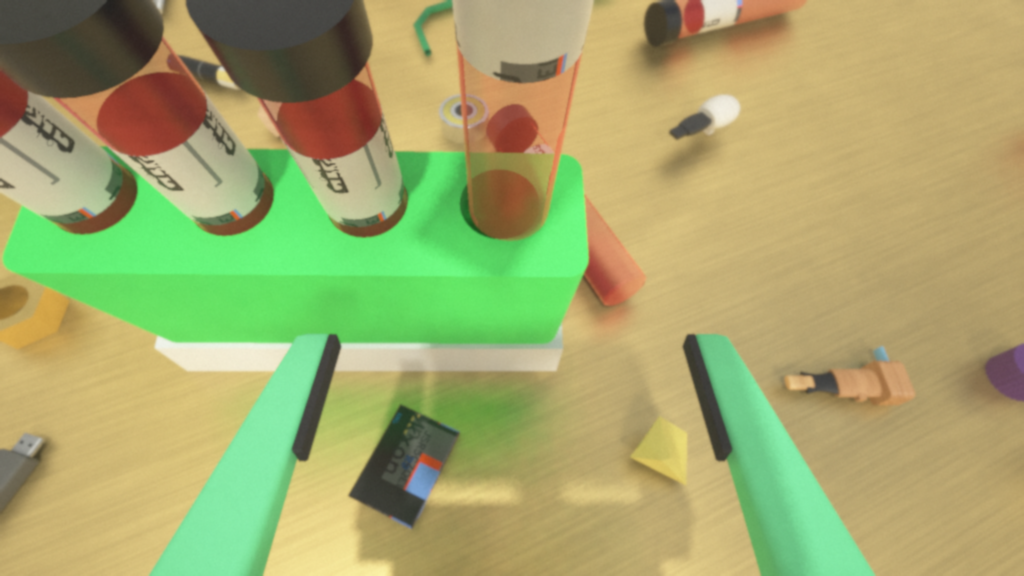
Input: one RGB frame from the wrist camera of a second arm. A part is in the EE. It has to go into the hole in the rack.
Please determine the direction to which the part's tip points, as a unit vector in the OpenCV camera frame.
[-0.04, 0.36, 0.93]
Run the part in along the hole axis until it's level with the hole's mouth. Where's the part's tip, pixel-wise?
(508, 209)
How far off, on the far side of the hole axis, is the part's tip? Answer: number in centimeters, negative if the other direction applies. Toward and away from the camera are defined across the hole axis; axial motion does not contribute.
-0.16
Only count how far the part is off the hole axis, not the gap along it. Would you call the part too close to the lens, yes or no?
Yes
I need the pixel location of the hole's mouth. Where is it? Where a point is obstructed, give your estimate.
(499, 203)
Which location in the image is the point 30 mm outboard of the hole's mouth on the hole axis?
(502, 131)
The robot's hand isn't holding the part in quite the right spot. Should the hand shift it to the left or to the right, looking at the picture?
It should shift it to the left.
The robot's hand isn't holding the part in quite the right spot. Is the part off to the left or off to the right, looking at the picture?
It's off to the right.
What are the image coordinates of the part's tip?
(509, 207)
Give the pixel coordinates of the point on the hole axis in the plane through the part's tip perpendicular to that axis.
(499, 201)
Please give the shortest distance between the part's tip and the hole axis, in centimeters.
0.30 cm
